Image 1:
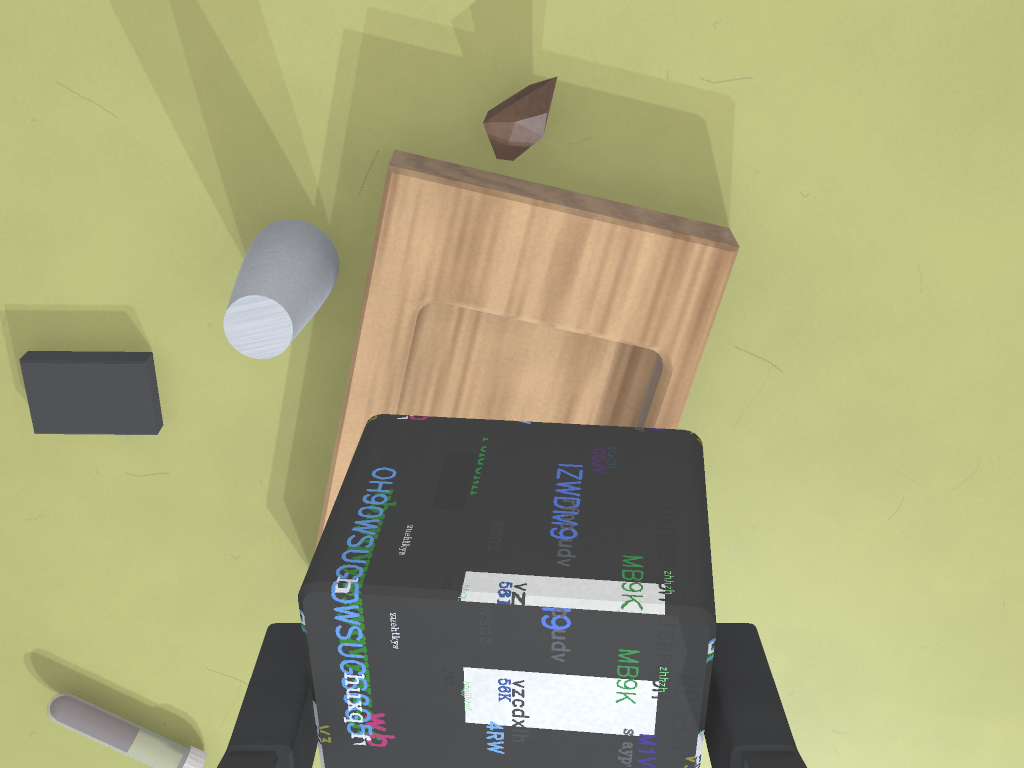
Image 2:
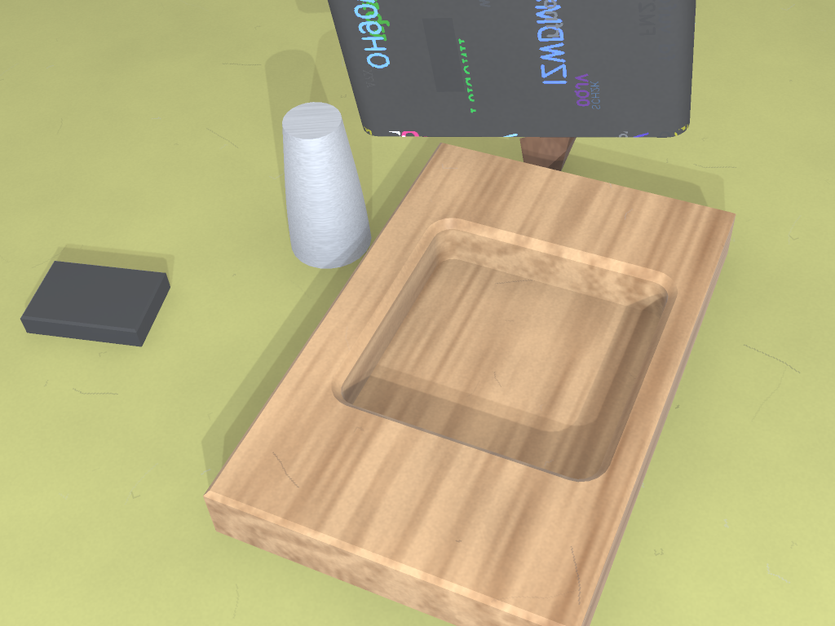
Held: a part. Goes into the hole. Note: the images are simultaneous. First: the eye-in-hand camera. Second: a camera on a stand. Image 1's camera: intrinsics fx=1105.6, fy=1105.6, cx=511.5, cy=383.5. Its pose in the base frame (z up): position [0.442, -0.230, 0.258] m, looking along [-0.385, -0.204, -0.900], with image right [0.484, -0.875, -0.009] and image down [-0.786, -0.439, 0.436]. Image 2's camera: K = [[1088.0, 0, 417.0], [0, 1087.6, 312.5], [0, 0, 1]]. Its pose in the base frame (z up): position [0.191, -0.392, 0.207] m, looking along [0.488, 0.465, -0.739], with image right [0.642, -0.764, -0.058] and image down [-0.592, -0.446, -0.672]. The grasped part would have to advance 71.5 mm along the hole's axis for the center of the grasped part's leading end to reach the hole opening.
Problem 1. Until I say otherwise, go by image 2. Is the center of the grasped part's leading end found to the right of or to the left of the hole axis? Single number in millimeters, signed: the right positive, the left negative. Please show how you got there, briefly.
Leading end at [537, 34], hole at [508, 335]
Gap along the axis ≈ 71.5 mm
Pushed straight in, it lands at [530, 289]
Its miss has a component of 20.9 px to the right
Scale that way ≈ 4.24 px/mm
Offset = 20.9 / 4.24 = 4.9 mm
So: 4.9

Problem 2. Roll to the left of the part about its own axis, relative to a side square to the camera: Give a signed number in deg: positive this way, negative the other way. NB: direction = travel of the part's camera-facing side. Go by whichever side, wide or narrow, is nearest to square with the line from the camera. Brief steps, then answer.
Across its leading end, its midline runs from [395, 37] to [689, 31]
Square to the camera, that would run from [393, 54] to [687, 14]
So it's rolled about 10° to the left
So: 10

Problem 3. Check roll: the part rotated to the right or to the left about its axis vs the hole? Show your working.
Across its leading end, its midline runs from [395, 37] to [689, 31]
Matched to the hole, that would run from [405, 16] to [683, 54]
So it's rolled about 13° to the right
So: Right

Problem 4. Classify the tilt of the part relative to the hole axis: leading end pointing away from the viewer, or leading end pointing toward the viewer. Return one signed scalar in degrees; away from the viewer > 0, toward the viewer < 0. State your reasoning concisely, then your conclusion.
If it were straight, the part would be seen about 56° from end-on
It's seen about 52° from end-on
Its tail end leans 56 - 52 = 4° toward the viewer, so its leading end points away from the viewer
So: 4

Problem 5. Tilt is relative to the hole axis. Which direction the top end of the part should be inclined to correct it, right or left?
It should be inclined to the right.

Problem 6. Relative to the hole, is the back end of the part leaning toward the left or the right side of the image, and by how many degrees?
Toward the left side, 6 degrees

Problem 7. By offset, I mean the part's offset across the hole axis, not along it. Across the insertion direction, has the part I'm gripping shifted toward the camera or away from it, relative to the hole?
It has shifted away from the camera.
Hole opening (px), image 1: [516, 438]
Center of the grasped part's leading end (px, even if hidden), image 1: [531, 551]
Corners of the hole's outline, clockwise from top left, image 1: [420, 301], [669, 356], [602, 561], [374, 515]
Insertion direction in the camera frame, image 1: [0.01, -0.44, 0.90]
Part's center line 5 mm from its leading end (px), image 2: [535, 13]
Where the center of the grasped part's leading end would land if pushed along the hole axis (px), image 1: [529, 383]
